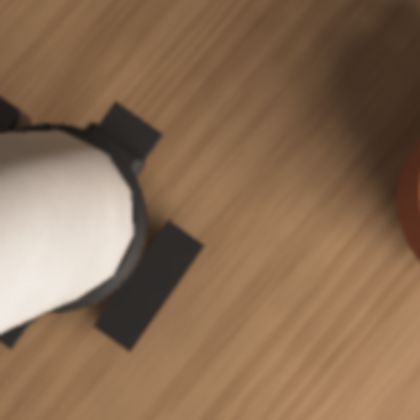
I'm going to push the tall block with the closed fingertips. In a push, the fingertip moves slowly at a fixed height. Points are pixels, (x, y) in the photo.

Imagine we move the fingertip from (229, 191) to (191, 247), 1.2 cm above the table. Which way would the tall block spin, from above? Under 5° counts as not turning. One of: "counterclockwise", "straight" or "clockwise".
straight
